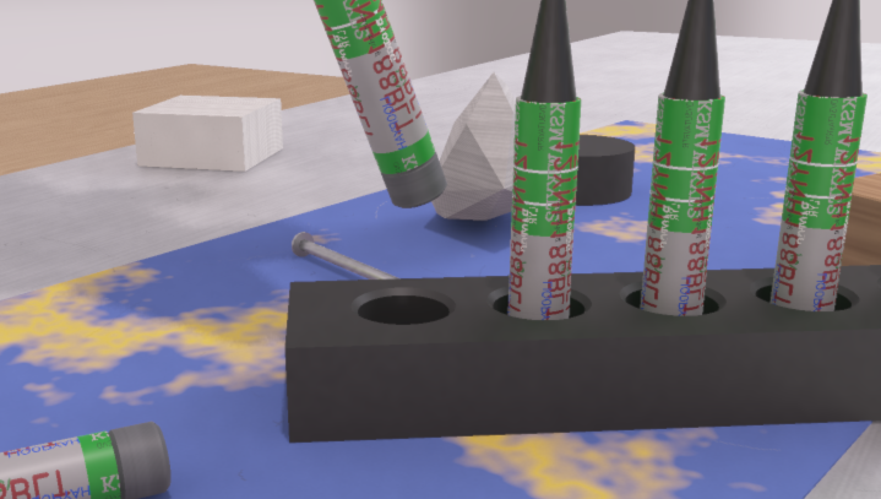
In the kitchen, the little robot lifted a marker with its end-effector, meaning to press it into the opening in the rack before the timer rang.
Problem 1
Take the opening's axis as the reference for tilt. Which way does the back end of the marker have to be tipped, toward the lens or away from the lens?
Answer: Away from the lens

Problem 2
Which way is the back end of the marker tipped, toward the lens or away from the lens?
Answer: Toward the lens

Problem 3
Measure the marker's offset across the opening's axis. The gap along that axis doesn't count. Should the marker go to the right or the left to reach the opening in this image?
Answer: The left

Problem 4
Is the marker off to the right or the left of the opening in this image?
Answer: The right

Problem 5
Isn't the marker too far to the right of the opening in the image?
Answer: Yes

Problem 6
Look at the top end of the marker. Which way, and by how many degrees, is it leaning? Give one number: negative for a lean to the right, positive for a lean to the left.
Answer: +19°

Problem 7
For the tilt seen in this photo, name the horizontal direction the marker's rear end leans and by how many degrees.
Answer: Left, 19°

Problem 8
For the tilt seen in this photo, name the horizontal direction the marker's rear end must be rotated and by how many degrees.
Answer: Right, 19°

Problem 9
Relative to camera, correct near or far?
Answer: Near

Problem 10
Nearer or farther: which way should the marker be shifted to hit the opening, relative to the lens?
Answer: Nearer
